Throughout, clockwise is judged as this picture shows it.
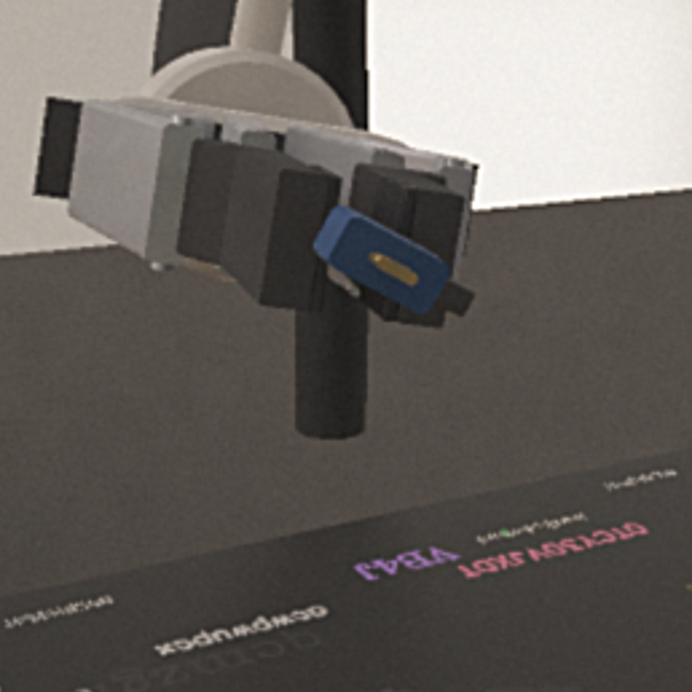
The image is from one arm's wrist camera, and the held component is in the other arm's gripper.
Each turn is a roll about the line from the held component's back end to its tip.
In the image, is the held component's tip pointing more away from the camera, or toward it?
toward
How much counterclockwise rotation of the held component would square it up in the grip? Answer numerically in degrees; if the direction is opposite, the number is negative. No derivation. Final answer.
20
